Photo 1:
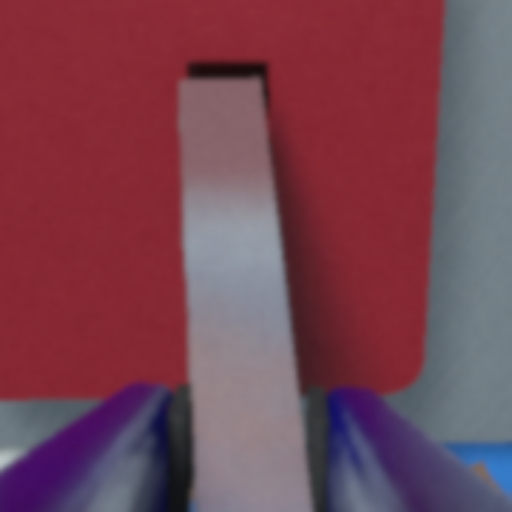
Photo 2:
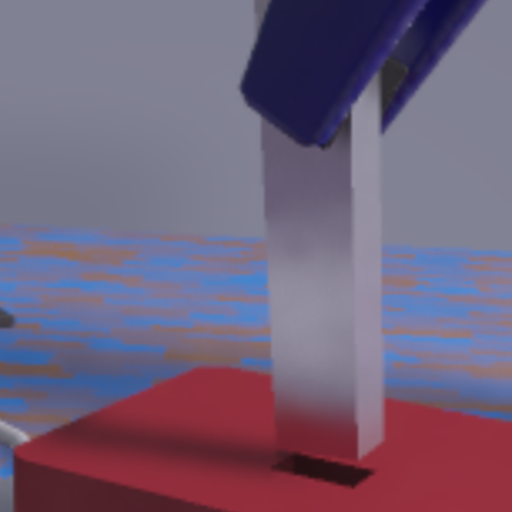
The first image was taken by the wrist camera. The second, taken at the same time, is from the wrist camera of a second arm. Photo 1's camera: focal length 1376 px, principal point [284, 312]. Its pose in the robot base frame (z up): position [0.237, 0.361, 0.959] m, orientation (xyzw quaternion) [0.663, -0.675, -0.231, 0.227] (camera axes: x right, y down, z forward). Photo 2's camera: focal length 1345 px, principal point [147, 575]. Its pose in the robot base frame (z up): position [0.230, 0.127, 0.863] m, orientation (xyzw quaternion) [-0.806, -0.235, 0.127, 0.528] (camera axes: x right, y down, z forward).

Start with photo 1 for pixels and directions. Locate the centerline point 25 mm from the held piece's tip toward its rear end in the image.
[228, 236]
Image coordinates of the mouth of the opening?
[230, 115]
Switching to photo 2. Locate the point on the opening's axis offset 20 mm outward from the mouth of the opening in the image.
[332, 375]
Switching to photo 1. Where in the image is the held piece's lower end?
[219, 130]
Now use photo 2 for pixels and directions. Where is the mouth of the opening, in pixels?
[323, 469]
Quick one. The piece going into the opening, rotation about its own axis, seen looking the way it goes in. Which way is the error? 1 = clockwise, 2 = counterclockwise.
1
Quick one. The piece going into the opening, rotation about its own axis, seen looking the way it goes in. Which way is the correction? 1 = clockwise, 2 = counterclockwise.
2
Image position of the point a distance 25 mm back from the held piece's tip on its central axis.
[326, 325]
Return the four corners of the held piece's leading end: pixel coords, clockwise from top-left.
[276, 449], [303, 430], [383, 440], [358, 460]
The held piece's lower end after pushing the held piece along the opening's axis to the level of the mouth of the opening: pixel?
[327, 468]
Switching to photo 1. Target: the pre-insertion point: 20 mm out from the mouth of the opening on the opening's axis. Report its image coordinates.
[225, 184]
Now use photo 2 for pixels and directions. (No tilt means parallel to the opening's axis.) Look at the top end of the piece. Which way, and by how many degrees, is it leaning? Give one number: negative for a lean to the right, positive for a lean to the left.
+7°
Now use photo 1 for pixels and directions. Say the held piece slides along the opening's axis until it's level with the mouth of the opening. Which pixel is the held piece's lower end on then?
[220, 113]
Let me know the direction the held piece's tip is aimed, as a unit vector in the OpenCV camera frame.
[-0.08, -0.69, 0.72]
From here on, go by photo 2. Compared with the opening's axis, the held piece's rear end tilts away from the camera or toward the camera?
toward
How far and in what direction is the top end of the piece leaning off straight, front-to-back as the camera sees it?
2° toward the camera
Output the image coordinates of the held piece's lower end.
[329, 444]
